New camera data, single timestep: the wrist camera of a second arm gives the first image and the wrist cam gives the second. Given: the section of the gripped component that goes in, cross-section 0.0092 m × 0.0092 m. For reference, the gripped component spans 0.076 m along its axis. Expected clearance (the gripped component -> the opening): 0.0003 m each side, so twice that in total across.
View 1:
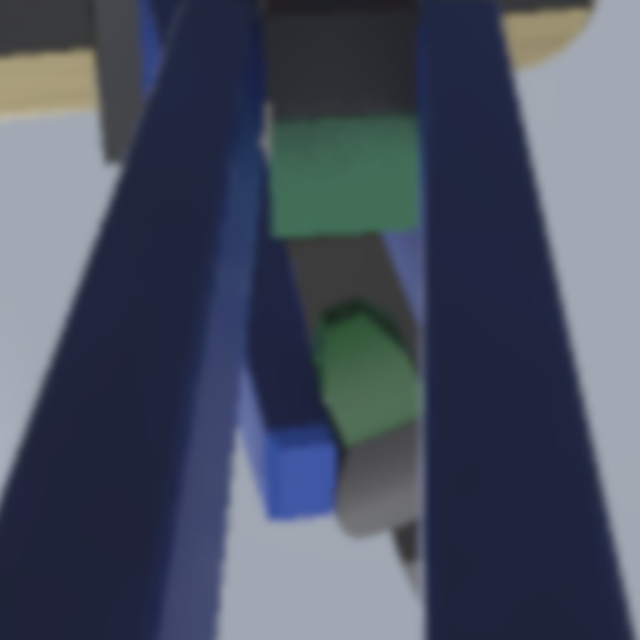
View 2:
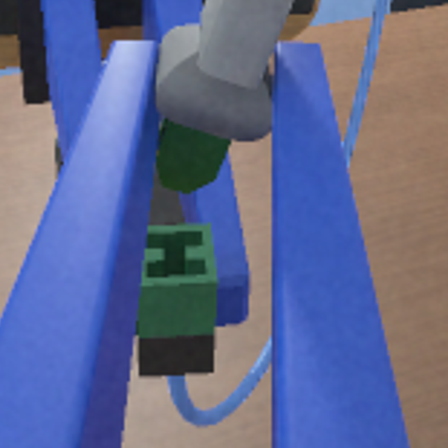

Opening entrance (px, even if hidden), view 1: (343, 186)
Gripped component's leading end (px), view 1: (341, 312)
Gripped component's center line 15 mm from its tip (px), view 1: (392, 426)
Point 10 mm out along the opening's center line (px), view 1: (345, 267)
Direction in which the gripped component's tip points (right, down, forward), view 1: [-0.34, -0.84, -0.42]
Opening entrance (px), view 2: (174, 253)
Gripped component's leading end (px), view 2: (175, 183)
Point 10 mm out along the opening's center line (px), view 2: (175, 210)
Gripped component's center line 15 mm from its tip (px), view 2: (208, 97)
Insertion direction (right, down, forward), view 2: [-0.04, 0.78, 0.62]
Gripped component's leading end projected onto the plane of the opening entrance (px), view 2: (174, 276)
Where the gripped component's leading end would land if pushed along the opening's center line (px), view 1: (336, 153)
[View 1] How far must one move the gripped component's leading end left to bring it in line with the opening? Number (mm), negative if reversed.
-0.5
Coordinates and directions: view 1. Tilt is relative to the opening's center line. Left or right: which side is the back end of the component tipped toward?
Right
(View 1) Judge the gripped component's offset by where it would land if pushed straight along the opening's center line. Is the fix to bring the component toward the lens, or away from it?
Toward the lens, 4.8 mm.
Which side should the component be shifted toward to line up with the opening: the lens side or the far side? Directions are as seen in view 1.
the lens side
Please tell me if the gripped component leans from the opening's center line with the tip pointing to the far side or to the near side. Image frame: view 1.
Far side
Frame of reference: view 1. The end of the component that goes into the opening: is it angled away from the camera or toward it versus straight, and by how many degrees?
Away from the camera, 11°
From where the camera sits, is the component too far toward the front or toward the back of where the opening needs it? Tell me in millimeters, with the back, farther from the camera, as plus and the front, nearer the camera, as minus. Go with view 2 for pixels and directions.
-4.9 mm
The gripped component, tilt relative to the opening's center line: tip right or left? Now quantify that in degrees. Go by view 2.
18° left
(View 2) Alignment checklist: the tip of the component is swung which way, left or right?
left
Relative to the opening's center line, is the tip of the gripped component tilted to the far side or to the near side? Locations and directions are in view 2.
Near side
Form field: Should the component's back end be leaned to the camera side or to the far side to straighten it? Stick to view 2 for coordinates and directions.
The back end should be leaned 13° to the camera side.
